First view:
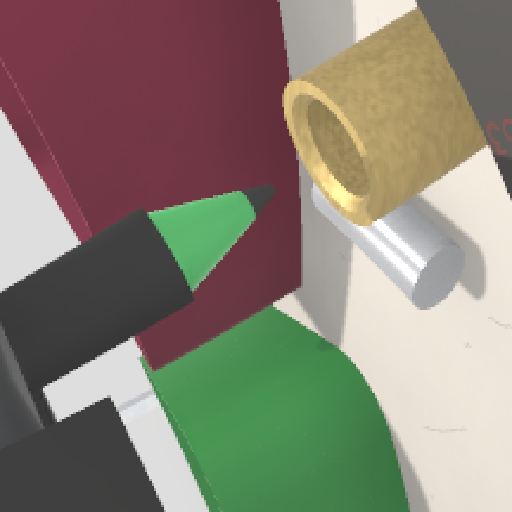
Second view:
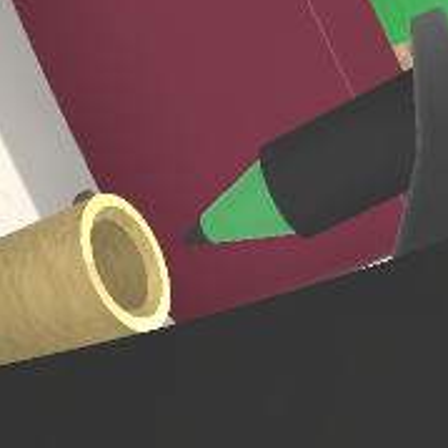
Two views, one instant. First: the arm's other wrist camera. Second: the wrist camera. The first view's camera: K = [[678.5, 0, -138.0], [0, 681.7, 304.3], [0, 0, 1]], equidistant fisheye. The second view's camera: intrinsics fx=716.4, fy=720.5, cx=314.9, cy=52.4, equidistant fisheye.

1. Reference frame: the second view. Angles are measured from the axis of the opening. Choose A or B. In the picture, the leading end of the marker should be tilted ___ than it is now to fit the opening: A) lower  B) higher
B
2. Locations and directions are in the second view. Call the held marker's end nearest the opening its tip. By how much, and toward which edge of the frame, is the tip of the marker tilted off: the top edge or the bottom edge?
3.2° toward the bottom edge
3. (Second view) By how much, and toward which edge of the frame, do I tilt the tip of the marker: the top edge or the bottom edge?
3.2° toward the top edge
